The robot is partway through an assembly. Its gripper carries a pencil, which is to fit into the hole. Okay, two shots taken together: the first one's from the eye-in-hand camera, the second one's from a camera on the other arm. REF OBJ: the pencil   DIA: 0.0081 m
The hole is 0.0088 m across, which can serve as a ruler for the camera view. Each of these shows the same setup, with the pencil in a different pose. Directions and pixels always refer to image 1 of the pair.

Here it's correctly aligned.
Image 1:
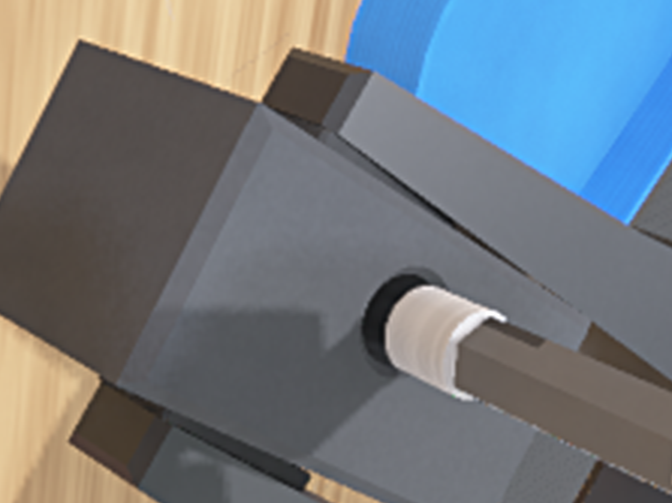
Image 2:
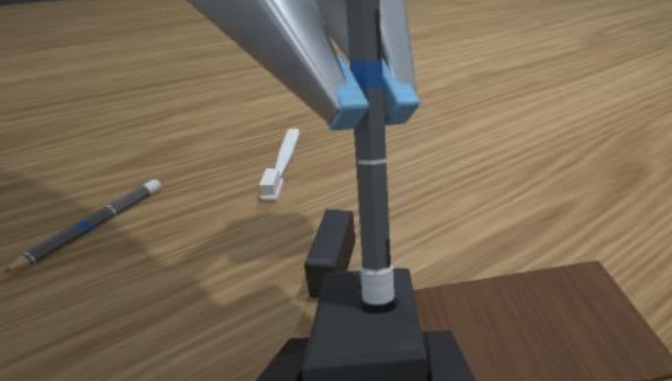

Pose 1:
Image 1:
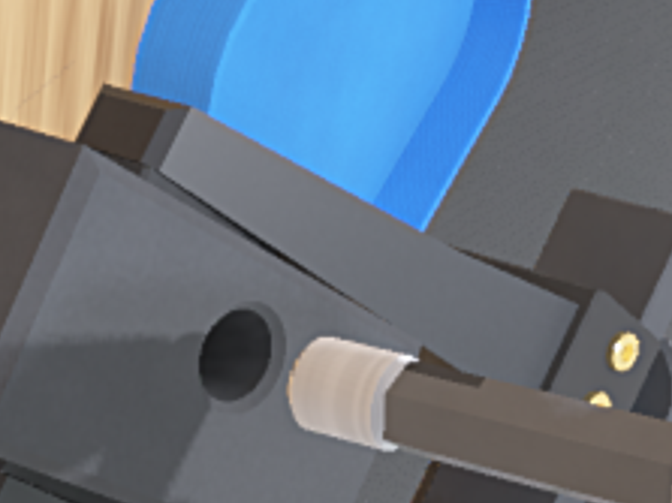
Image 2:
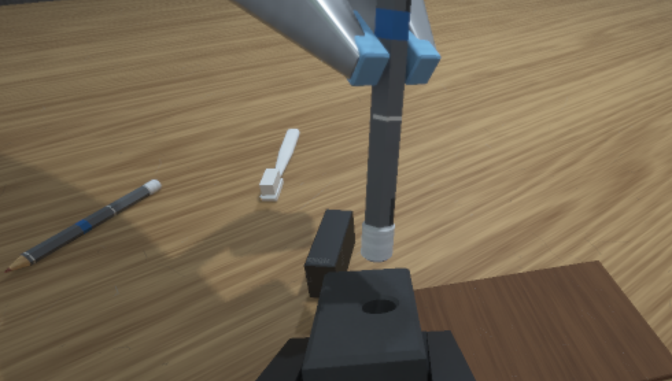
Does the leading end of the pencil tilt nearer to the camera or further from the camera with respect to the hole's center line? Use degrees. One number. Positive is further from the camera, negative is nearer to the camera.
-8
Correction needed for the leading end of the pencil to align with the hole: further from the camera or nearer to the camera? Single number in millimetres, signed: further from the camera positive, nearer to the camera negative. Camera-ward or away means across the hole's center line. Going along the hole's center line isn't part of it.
3.4
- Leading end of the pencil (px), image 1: x=309, y=380
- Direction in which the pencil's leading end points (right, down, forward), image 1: [-0.85, -0.24, 0.47]
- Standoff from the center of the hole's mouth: 11.7 mm

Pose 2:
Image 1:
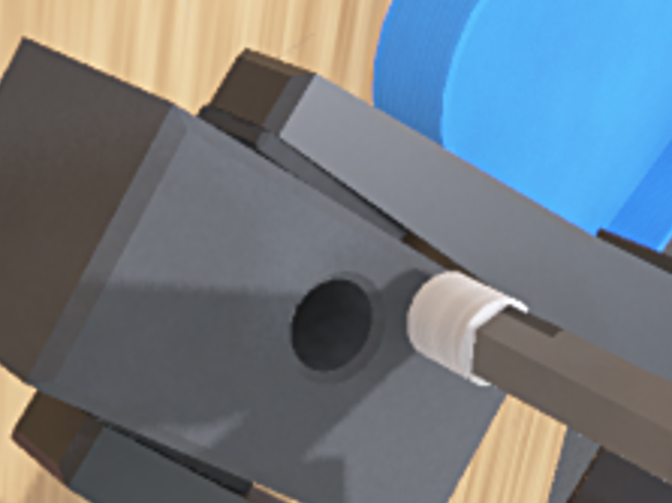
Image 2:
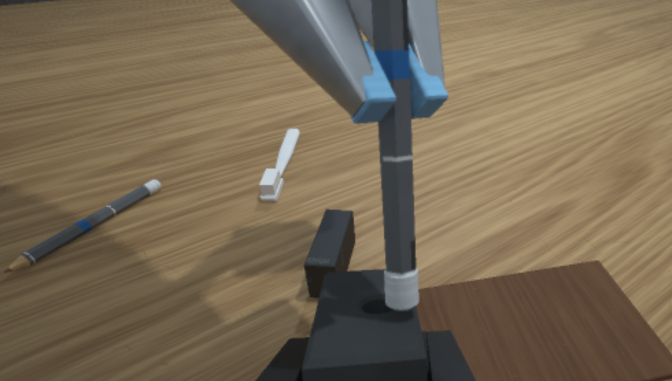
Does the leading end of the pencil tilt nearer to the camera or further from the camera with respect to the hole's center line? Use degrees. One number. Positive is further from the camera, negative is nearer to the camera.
-1
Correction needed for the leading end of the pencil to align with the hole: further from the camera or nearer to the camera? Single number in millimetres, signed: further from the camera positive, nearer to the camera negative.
-7.1
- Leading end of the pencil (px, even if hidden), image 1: x=437, y=311
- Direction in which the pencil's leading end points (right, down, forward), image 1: [-0.60, -0.38, 0.70]
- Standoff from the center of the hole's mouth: 2.8 mm

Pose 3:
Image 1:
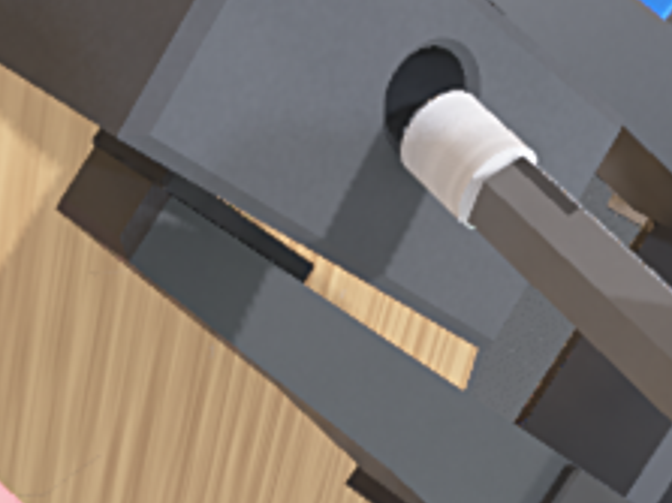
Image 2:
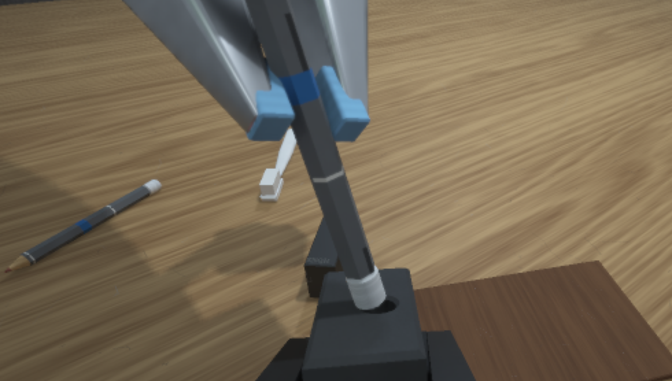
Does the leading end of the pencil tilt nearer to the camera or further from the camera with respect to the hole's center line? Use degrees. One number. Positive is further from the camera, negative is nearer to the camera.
-9
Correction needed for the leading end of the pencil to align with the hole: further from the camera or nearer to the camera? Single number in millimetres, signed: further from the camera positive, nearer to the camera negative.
-0.4
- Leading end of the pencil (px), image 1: x=432, y=126
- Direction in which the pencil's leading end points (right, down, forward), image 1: [-0.61, -0.66, 0.44]
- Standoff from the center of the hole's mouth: 1.0 mm
